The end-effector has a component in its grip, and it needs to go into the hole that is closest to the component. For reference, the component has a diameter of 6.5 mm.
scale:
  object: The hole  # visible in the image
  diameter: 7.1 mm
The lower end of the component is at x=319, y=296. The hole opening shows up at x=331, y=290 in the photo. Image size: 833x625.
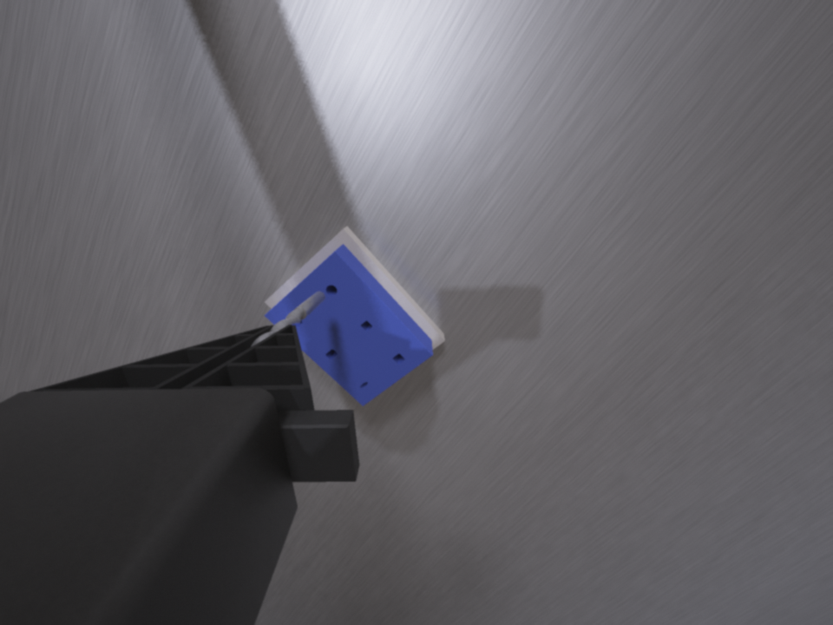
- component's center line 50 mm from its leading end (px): x=287, y=324
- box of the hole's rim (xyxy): [326, 285, 337, 295]
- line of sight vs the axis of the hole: 23 deg
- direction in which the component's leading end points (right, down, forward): [0.01, -0.29, 0.96]
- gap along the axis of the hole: 0.0186 m
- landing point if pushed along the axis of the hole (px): x=328, y=286
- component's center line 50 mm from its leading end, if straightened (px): x=288, y=333
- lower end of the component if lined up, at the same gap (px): x=323, y=300
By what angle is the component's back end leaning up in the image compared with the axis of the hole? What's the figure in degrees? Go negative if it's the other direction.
5
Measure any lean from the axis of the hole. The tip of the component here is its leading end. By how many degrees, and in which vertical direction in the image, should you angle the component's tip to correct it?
5° up
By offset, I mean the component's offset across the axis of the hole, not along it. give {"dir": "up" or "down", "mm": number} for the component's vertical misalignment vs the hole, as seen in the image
{"dir": "up", "mm": 2.3}
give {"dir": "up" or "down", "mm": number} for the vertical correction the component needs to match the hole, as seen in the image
{"dir": "down", "mm": 2.3}
